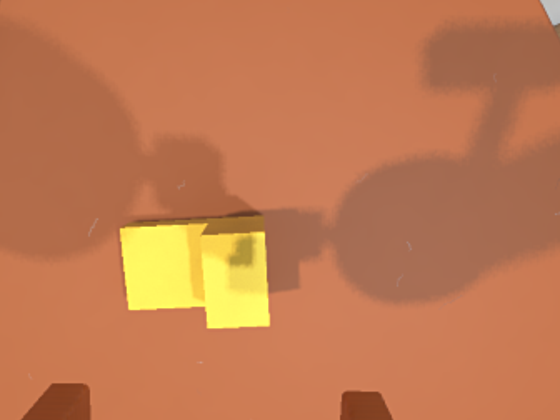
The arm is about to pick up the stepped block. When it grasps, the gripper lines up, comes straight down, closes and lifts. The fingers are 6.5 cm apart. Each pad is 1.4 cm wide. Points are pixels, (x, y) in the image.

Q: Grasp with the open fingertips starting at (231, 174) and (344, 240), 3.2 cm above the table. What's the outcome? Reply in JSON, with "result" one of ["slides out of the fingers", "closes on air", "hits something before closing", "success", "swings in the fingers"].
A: {"result": "closes on air"}
